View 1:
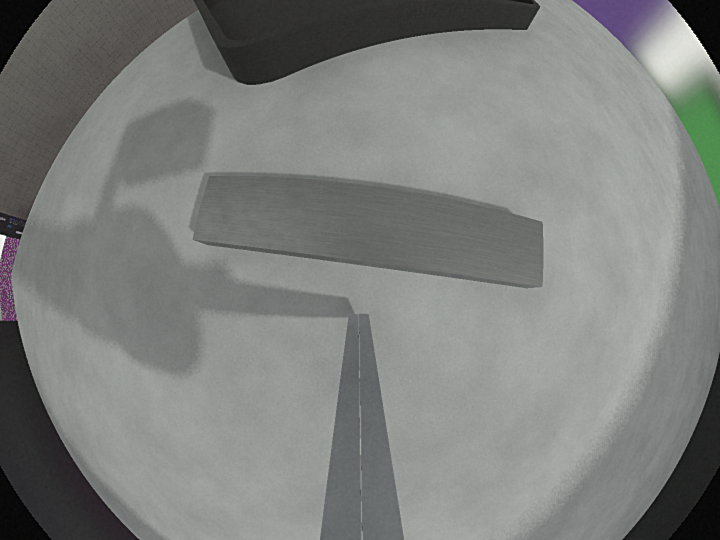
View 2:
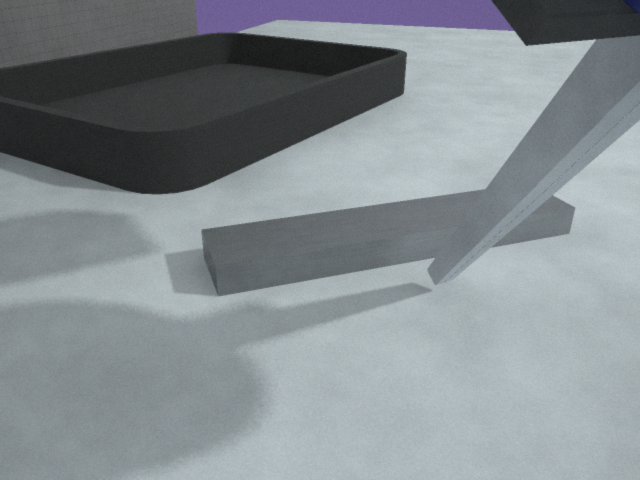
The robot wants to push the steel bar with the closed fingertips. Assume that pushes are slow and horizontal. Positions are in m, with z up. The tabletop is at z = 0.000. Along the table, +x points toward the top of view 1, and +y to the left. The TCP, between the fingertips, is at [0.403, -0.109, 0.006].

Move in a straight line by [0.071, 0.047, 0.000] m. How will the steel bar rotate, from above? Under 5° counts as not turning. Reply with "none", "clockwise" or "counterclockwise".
clockwise
